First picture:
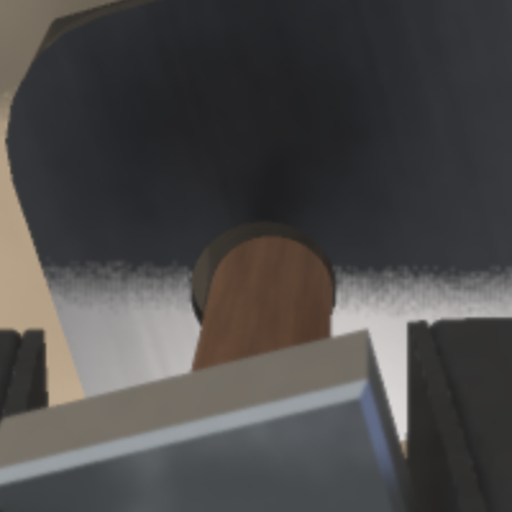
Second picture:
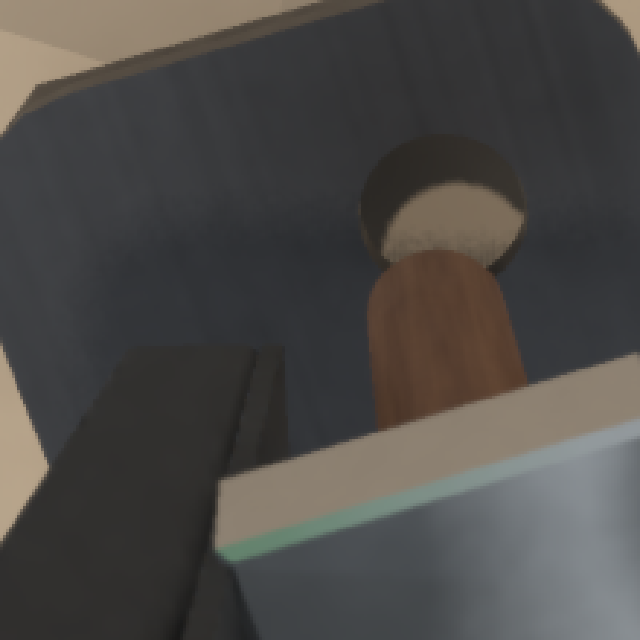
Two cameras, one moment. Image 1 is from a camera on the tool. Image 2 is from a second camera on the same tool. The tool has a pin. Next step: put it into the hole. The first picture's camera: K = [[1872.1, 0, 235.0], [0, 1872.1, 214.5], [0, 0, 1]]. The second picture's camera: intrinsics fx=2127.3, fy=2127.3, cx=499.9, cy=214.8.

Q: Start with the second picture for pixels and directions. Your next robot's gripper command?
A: Tilt the pin's rear end 3° left, pivoting on its tip. Shift the pin 3.0 mm towards the camera. Then push it straight in.
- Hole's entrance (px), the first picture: (263, 291)
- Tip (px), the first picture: (271, 294)
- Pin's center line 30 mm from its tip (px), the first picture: (241, 501)
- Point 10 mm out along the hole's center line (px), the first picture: (264, 344)
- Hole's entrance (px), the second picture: (443, 215)
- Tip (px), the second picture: (436, 314)
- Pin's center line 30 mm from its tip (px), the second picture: (481, 556)
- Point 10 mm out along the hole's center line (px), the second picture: (444, 269)
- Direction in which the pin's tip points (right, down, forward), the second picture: [-0.09, -0.30, 0.95]
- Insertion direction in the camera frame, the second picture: [-0.03, -0.30, 0.95]
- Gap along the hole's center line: 9.0 mm
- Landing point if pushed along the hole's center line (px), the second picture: (435, 263)
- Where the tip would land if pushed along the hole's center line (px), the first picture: (270, 249)
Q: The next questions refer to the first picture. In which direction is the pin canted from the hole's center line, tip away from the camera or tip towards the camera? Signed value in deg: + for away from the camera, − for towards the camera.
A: 0
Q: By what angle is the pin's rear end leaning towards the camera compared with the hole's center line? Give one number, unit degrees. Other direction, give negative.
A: 0
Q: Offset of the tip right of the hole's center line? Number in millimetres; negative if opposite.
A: +0.6
